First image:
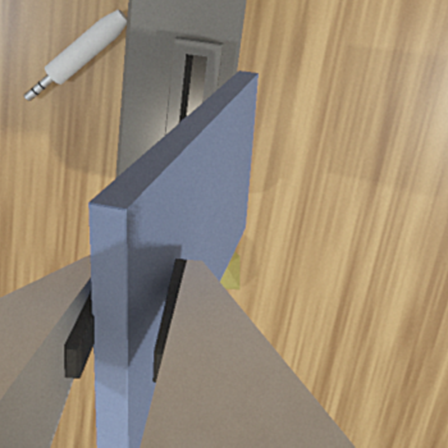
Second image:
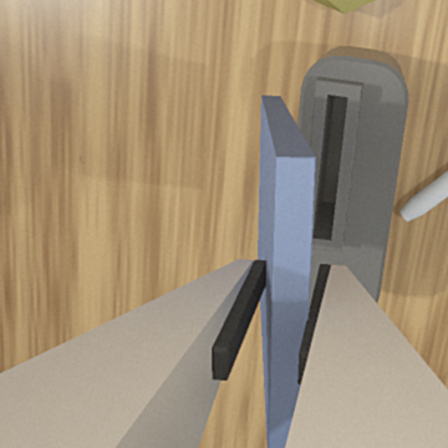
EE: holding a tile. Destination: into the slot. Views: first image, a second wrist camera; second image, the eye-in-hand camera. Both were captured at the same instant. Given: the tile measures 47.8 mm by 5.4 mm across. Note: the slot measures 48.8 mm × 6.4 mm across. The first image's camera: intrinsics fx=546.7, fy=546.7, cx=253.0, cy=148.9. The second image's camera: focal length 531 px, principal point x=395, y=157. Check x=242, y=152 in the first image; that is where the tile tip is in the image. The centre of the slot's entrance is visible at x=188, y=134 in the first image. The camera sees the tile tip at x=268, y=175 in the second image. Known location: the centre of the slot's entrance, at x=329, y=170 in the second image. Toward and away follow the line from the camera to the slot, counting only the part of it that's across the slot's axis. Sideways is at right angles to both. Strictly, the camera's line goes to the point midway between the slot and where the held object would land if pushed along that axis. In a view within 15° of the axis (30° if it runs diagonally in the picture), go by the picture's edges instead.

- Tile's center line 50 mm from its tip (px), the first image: x=186, y=237
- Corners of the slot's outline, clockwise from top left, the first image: x=185, y=53, x=207, y=56, x=189, y=208, x=169, y=206
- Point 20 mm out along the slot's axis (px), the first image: x=181, y=153
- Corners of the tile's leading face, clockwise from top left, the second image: x=261, y=94, x=280, y=95, x=275, y=251, x=257, y=252
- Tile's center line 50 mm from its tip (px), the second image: x=277, y=234
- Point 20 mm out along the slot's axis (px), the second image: x=322, y=192
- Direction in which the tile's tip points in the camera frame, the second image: [-0.26, -0.21, 0.94]
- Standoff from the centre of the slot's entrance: 12 mm
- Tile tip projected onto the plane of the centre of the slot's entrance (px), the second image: x=276, y=163
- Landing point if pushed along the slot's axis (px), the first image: x=242, y=141

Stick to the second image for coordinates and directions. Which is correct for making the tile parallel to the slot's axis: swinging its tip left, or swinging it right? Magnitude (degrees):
Right, 11°

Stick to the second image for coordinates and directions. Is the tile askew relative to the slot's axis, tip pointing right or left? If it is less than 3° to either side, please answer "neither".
Left

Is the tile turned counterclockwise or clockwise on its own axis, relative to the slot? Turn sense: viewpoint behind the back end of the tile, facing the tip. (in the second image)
Counterclockwise

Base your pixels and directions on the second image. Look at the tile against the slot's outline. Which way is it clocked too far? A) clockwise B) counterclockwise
B

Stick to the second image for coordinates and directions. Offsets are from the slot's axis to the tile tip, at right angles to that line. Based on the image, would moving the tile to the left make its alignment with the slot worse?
Yes

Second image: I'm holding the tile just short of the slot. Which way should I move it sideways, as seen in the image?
Right.

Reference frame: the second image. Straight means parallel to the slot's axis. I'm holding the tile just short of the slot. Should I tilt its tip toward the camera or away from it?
Toward the camera.

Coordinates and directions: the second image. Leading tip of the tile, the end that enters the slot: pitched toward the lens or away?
Away

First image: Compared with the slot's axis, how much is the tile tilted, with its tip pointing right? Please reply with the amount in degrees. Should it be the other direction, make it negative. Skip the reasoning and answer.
13

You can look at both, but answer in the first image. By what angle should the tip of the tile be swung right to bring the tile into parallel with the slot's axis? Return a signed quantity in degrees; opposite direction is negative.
-13
